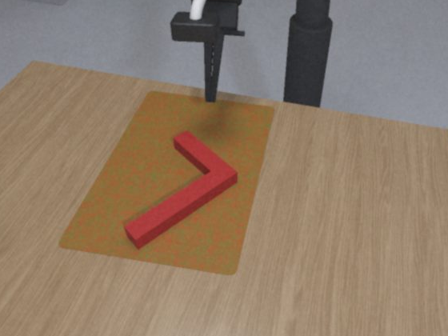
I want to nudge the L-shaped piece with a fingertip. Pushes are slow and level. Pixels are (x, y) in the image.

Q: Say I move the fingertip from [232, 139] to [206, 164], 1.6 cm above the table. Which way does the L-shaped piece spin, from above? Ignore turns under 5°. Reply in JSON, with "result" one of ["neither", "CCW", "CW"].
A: {"result": "neither"}
